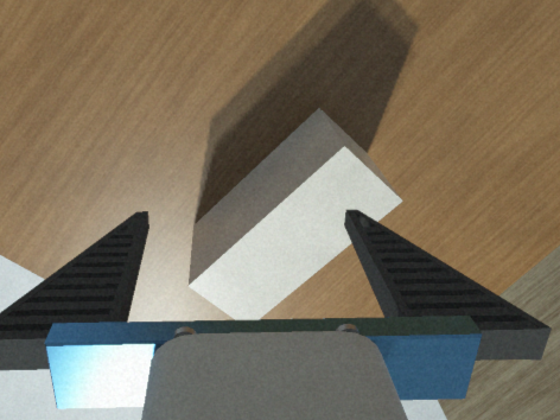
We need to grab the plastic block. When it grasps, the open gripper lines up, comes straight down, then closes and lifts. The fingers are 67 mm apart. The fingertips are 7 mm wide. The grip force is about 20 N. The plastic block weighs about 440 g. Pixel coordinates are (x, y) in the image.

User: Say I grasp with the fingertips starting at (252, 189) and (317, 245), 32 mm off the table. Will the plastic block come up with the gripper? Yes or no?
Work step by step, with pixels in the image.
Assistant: Way in: clear.
The fingers overlap it by 34 mm from their tips.
Width at the pads: 53 mm
Once gripped, the pads press on it head-on.
Weight: about 440 g
Center of mass: (284, 215), 2 mm horizontally from the middle of where it's gripped
The pads can hold that.
Answer: Yes
